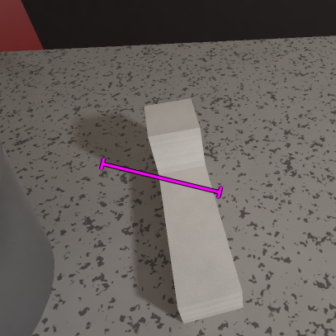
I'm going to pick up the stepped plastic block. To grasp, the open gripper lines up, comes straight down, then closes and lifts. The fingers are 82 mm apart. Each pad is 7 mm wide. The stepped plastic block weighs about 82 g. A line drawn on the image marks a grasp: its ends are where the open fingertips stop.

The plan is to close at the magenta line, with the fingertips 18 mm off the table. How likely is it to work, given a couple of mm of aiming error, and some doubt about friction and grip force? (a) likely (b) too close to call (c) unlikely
c
